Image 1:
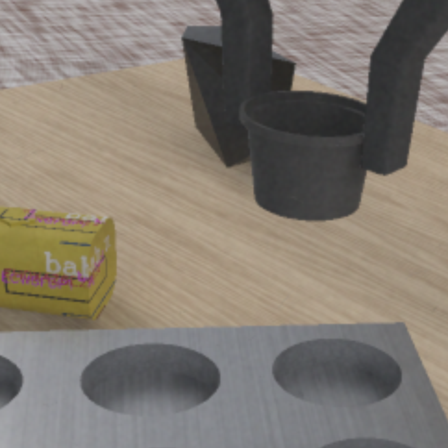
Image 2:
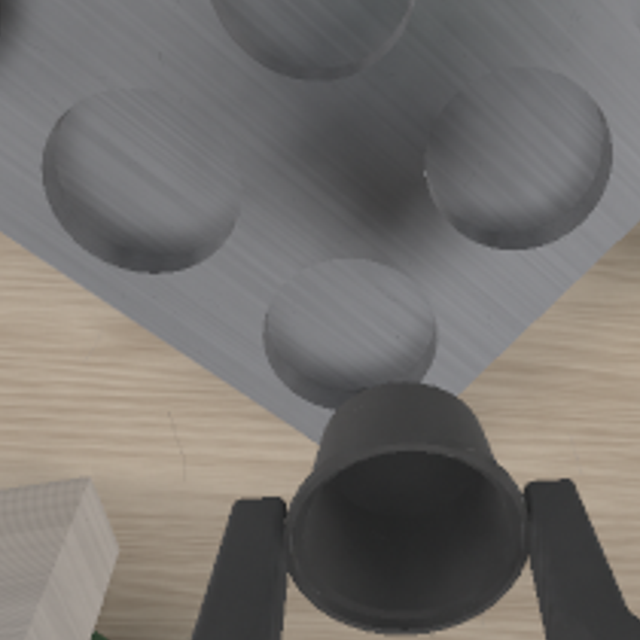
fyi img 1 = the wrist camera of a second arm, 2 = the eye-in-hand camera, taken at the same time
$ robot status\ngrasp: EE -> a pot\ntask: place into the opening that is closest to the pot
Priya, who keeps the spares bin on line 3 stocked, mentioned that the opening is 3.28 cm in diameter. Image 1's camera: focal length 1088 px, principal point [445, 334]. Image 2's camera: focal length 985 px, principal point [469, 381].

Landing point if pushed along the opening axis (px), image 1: [297, 366]
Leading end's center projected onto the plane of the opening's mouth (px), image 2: [395, 312]
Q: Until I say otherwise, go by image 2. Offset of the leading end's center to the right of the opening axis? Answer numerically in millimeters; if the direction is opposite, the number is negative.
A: 8.4
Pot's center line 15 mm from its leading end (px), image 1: [311, 137]
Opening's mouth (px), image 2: [351, 338]
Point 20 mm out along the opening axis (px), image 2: [349, 394]
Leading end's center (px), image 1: [307, 199]
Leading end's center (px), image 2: [403, 452]
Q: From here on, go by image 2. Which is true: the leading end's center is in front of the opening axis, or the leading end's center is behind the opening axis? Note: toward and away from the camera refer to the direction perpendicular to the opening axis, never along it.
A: In front
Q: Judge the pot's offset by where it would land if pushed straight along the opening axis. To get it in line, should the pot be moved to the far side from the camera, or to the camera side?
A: To the far side from the camera, 5.6 mm.
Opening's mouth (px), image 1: [337, 371]
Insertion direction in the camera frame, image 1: [-0.12, 0.87, 0.49]
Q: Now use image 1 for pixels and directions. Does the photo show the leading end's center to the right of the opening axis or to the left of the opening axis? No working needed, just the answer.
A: Left
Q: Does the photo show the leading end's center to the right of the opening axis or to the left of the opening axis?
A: Left
